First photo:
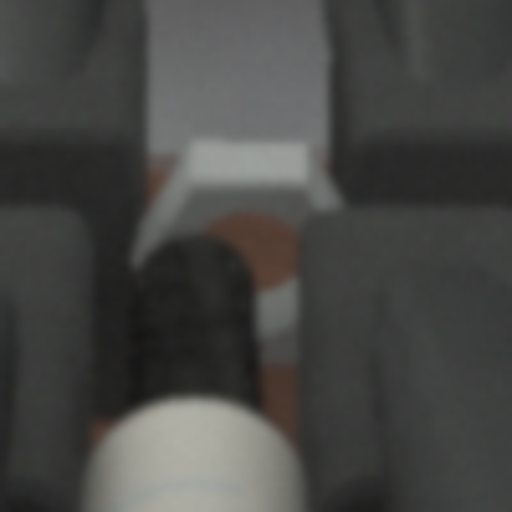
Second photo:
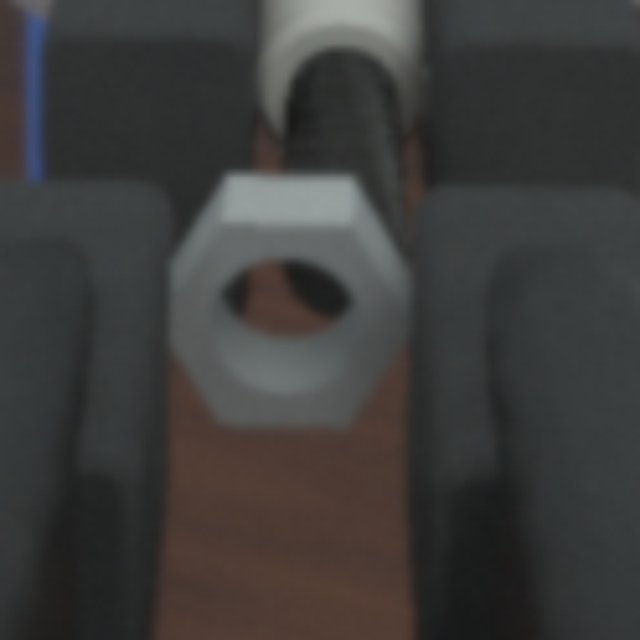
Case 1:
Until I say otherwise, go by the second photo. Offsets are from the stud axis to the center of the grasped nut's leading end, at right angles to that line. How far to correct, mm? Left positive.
-2.6 mm
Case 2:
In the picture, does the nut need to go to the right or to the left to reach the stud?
It needs to go to the right.
